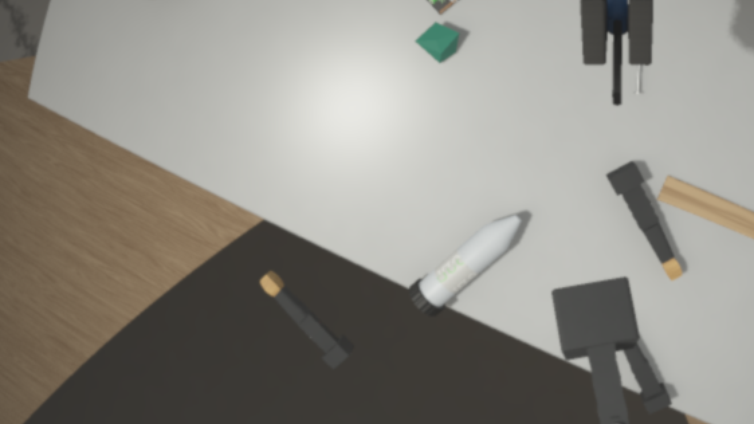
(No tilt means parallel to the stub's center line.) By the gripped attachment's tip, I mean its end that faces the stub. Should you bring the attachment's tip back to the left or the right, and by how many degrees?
The right, 11.6°

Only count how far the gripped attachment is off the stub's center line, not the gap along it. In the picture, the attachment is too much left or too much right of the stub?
Too much left

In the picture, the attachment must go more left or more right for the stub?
More right

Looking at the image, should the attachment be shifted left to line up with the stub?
No

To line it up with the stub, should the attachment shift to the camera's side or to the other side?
the other side

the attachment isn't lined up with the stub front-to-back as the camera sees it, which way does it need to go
back, away from the camera
